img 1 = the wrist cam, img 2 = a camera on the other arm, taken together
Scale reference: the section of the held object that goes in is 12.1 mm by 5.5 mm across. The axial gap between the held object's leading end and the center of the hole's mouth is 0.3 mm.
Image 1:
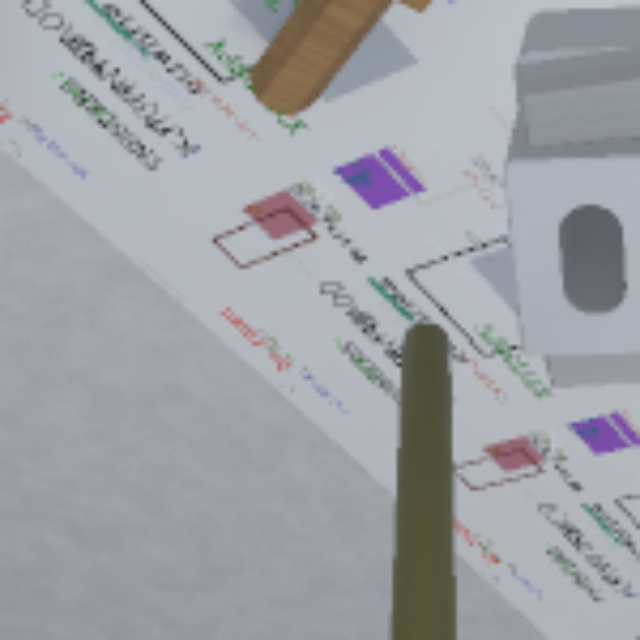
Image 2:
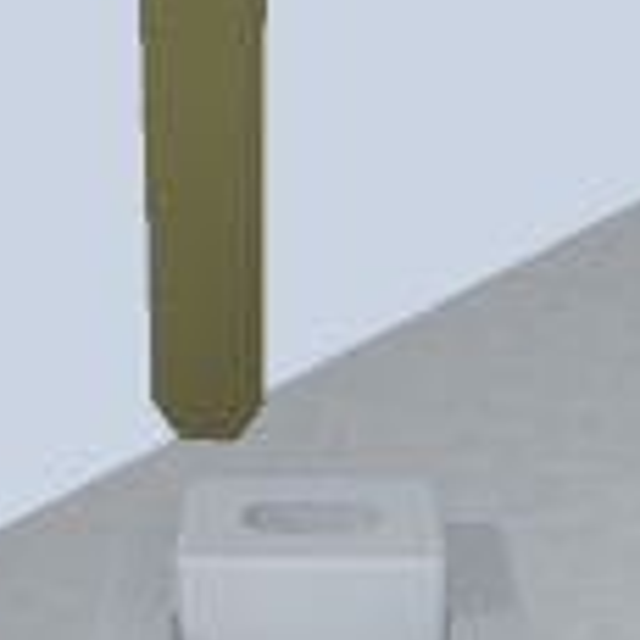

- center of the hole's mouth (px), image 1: (592, 260)
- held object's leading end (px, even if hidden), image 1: (427, 353)
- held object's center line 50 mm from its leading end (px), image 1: (425, 599)
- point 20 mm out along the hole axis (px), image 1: (585, 341)
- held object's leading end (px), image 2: (208, 432)
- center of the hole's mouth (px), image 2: (311, 516)
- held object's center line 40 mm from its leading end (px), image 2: (203, 73)
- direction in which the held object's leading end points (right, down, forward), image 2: [-0.01, 0.90, 0.43]
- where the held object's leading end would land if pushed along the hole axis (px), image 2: (208, 435)
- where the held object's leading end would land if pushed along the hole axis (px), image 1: (427, 352)

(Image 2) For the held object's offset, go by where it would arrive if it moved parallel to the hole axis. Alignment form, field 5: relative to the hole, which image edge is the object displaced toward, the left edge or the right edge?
Left edge

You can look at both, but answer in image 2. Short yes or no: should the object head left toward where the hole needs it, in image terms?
No

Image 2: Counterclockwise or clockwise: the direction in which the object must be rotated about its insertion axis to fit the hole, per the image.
counterclockwise

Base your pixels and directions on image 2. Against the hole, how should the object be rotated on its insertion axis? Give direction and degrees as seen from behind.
Anticlockwise 4°

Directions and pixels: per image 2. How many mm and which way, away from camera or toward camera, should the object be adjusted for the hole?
21 mm toward the camera.

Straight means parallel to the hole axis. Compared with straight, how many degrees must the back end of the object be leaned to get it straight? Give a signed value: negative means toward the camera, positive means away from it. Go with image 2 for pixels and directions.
+7°

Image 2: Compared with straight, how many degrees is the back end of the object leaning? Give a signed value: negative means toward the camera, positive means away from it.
-7°
